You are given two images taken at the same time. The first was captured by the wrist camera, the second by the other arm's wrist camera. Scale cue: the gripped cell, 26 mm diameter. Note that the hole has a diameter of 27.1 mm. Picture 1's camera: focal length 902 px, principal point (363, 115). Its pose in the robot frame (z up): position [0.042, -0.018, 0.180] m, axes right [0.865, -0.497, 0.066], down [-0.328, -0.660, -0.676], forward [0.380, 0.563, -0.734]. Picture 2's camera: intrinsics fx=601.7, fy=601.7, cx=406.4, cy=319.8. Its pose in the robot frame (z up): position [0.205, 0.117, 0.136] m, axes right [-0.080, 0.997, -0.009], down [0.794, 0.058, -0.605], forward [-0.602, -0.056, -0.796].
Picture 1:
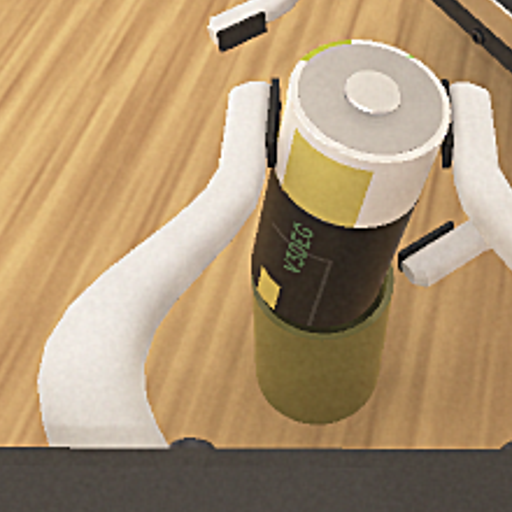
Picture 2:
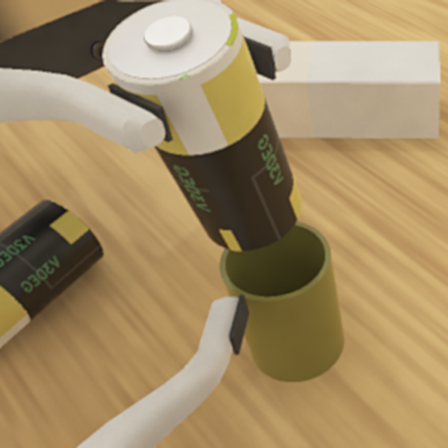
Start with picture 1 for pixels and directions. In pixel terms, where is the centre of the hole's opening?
(323, 276)
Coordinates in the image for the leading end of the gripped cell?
(316, 268)
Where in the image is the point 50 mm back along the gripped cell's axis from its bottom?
(371, 95)
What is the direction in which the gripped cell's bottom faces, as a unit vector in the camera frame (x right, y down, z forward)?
[-0.21, 0.66, 0.72]
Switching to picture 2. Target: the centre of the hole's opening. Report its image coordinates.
(275, 258)
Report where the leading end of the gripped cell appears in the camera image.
(252, 211)
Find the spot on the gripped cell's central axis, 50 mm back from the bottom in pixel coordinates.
(169, 36)
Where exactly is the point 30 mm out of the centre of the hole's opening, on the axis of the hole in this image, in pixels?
(251, 169)
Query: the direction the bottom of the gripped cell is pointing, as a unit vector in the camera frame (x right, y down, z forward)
[0.09, 0.50, 0.86]
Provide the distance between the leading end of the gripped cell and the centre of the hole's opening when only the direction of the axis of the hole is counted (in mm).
12.5 mm
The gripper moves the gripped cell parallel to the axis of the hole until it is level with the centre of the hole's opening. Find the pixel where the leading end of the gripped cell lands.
(262, 245)
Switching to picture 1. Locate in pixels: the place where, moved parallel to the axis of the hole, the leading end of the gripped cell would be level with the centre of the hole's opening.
(314, 301)
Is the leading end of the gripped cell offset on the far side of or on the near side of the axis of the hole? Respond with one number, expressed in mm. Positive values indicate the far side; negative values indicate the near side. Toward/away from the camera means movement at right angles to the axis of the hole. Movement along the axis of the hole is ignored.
-6.3
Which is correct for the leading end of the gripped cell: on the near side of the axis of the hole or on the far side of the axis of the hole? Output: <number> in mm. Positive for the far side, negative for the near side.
-6.3
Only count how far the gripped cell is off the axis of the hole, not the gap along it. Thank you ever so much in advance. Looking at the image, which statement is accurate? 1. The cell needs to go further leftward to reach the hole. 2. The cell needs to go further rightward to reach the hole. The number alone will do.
2
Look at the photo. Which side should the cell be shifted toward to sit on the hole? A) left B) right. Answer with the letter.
B
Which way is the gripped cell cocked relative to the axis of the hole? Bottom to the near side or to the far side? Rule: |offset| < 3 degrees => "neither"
neither
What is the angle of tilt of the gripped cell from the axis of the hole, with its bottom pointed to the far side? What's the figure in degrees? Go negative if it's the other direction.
0
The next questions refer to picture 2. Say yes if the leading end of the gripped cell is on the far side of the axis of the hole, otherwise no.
yes
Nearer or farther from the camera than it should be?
farther
